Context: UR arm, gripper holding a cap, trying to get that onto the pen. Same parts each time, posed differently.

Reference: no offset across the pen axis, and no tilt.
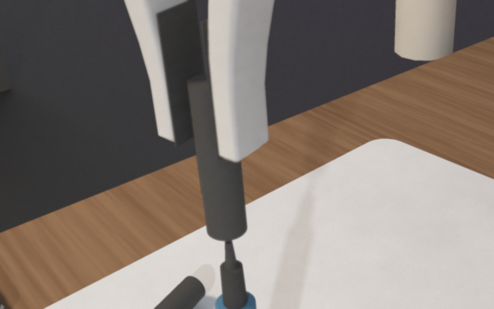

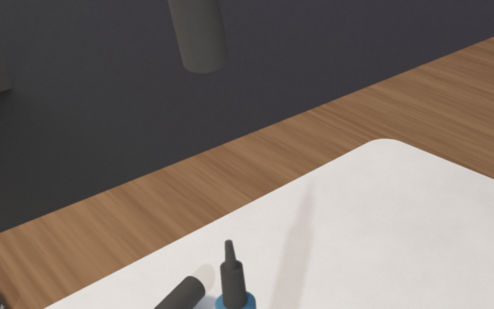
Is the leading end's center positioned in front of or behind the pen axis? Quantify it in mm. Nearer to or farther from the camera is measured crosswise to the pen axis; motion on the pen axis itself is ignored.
In front, 1.3 mm

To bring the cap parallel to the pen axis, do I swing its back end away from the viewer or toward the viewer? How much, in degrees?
Away, 12°

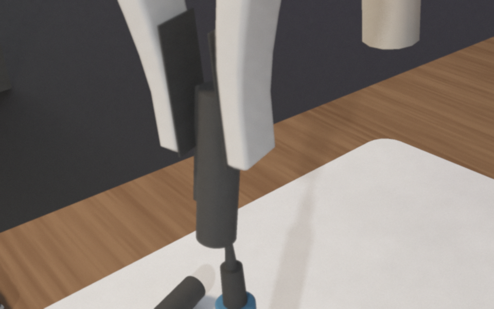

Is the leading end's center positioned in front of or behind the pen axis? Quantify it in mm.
In front, 0.4 mm

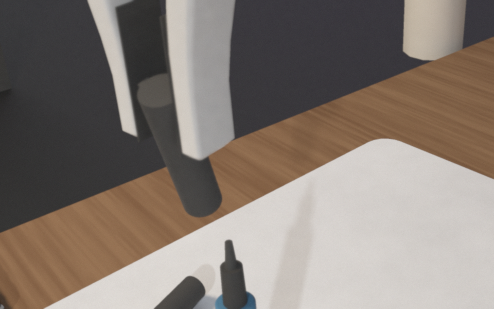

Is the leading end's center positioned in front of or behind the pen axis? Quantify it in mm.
Behind, 9.2 mm

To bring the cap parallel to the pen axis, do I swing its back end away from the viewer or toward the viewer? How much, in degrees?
Away, 19°

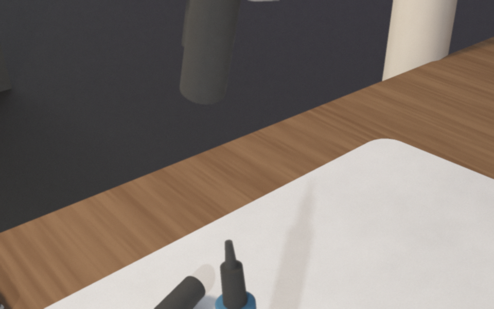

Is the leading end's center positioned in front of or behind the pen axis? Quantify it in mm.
In front, 0.9 mm

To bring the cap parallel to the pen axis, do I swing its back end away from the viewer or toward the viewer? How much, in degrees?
Away, 12°

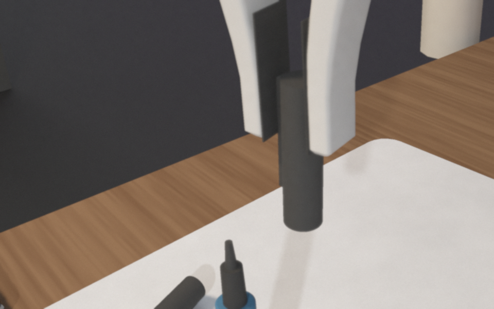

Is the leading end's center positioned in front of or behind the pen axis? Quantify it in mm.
Behind, 7.2 mm

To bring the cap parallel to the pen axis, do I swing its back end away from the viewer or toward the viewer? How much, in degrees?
Away, 2°

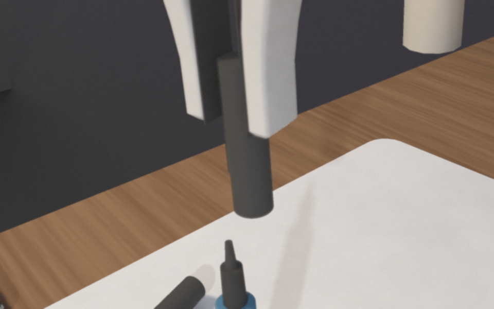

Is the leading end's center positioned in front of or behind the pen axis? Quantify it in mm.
Behind, 4.4 mm

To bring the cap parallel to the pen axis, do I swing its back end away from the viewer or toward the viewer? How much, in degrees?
0°

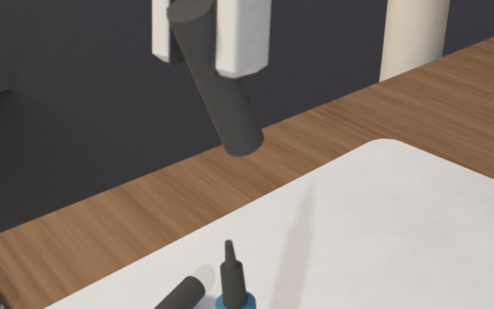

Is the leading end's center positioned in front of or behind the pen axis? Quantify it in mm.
Behind, 8.7 mm

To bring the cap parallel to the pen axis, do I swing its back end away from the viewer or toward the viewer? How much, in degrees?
Away, 14°
